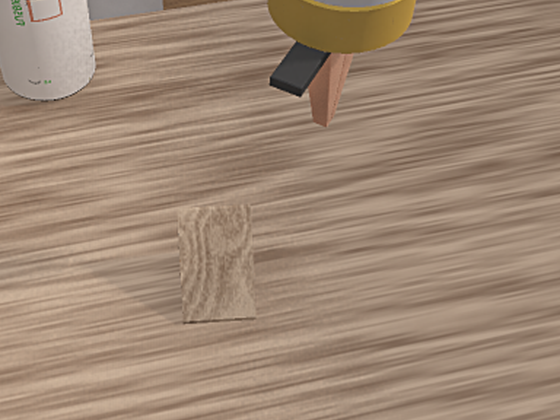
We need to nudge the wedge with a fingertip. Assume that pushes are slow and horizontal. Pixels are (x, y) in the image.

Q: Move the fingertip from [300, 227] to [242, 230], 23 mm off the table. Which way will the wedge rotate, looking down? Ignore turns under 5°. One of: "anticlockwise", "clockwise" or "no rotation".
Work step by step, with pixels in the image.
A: In the image, it goes mostly left.
The center of mass is at [215, 260]. Projected to the push's height, it's at [215, 253].
The push's line passes above the center of mass.
Pushing left, above the center of mass, turns it counterclockwise.
Answer: anticlockwise
